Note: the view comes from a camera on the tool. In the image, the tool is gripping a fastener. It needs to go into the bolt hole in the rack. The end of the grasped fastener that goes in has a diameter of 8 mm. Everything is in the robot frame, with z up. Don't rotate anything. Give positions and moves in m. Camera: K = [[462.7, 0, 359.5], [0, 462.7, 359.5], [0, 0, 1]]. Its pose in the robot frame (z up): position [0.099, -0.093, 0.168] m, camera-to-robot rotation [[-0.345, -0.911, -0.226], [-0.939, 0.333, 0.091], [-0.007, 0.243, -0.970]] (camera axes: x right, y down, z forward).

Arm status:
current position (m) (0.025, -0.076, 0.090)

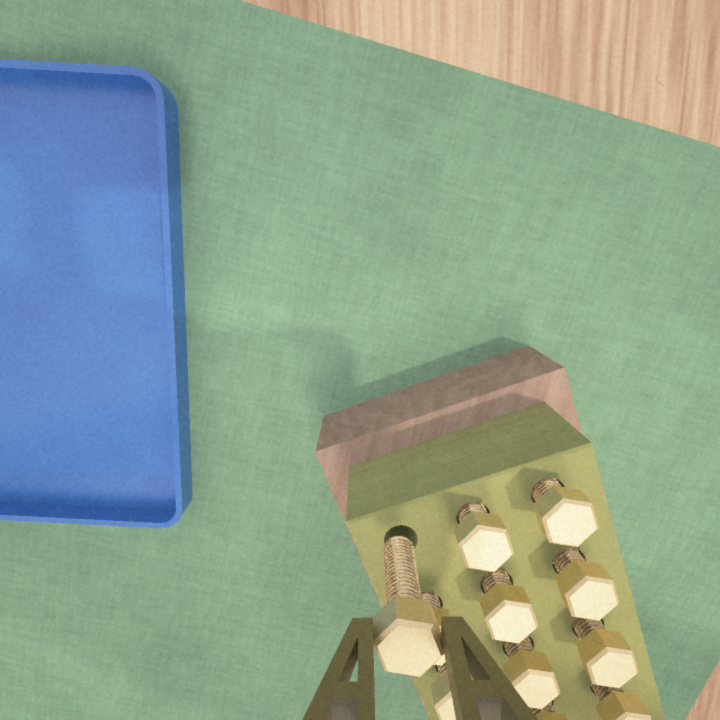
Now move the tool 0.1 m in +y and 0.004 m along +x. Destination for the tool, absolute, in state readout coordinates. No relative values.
(0.029, 0.024, 0.090)
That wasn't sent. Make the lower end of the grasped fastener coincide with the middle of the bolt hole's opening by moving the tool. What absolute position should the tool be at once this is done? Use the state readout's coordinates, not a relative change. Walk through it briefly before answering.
Now at (0.025, -0.076, 0.090)
Move by (-0.004, 0.000, -0.009)
x: 0.025 - 0.004 = 0.021
y: -0.076 + 0.000 = -0.076
z: 0.090 - 0.009 = 0.081
Answer: (0.021, -0.076, 0.081)
